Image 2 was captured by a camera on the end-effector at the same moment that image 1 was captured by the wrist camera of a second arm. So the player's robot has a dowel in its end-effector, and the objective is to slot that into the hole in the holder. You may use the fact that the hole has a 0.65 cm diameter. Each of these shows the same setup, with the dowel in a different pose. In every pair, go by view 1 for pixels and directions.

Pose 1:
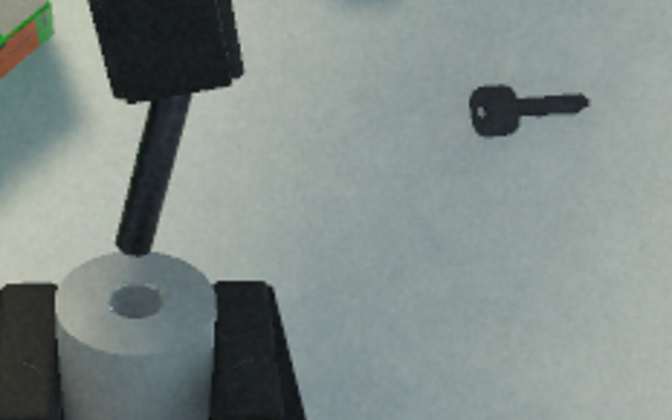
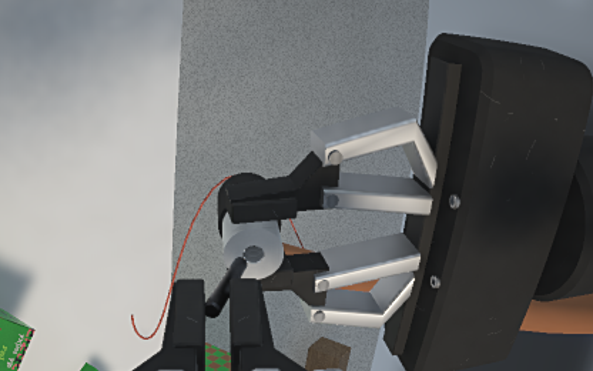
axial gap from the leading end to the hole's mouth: 4.2 mm

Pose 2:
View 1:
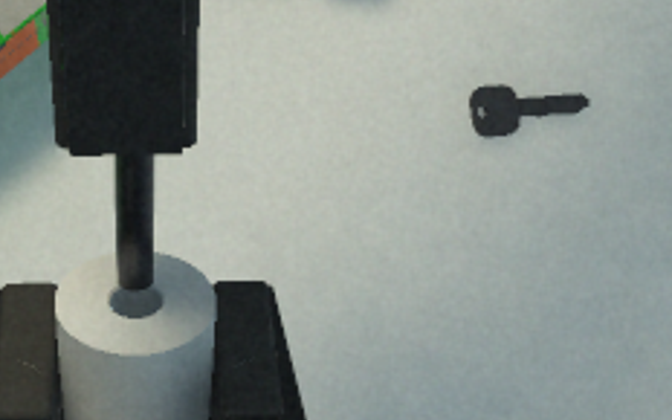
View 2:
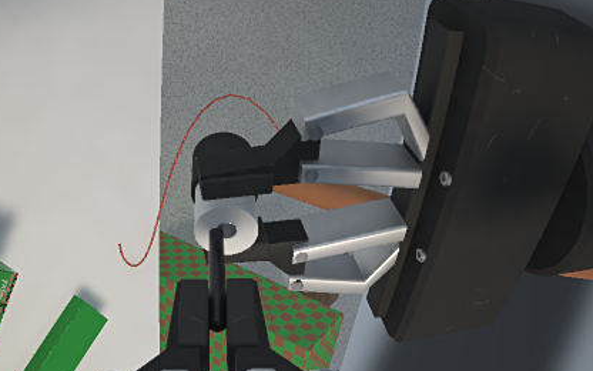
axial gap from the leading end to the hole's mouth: 0.2 mm

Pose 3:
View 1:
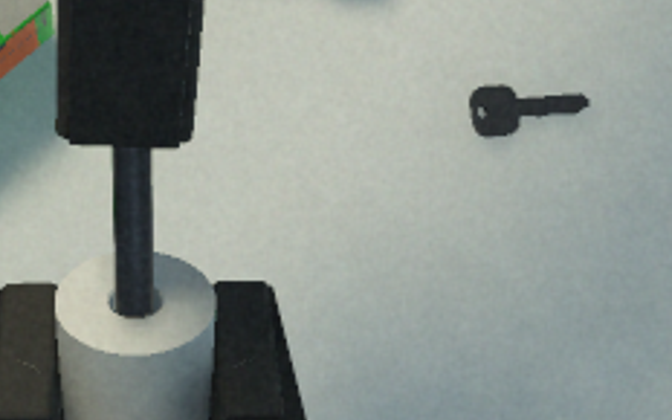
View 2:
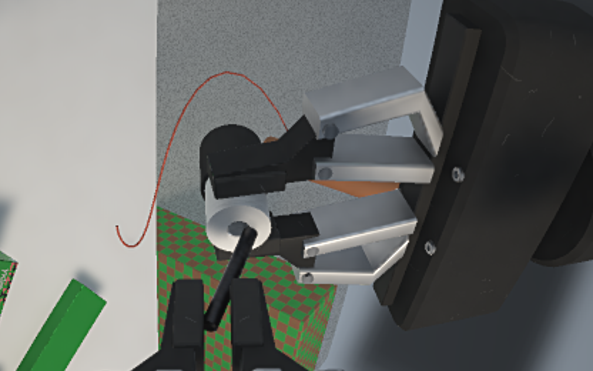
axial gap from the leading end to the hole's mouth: 0.8 mm

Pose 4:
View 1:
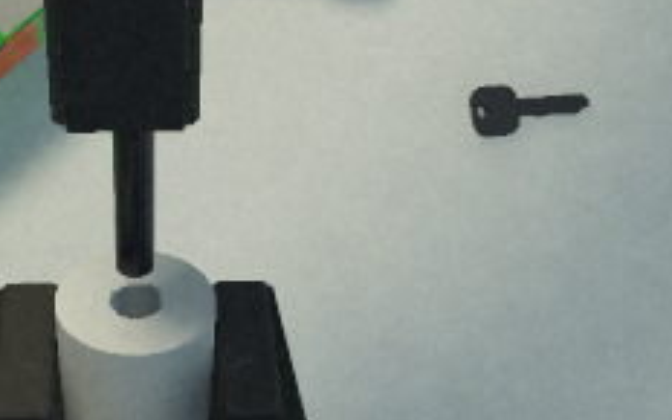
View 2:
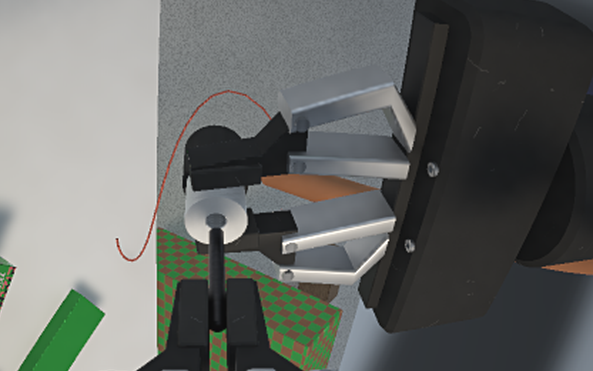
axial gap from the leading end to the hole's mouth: 4.8 mm

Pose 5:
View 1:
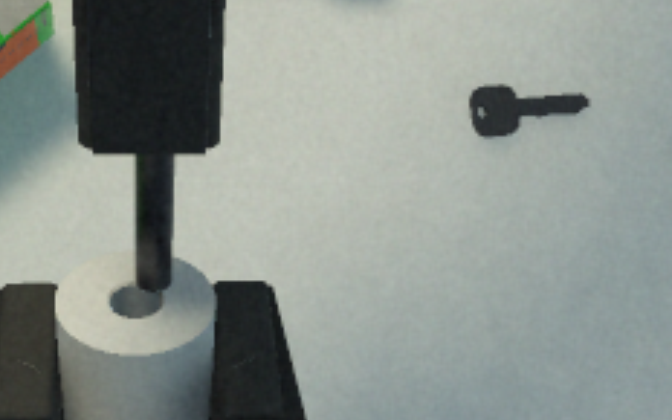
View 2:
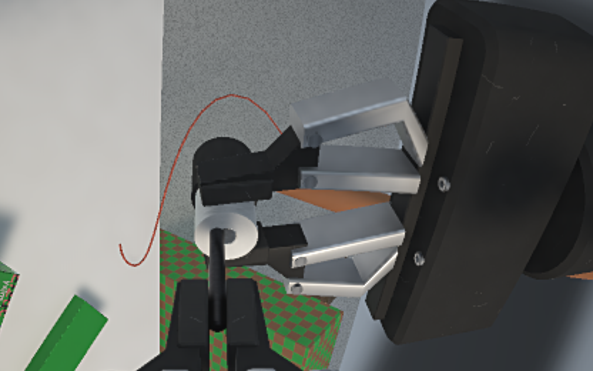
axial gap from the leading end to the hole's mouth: 0.2 mm
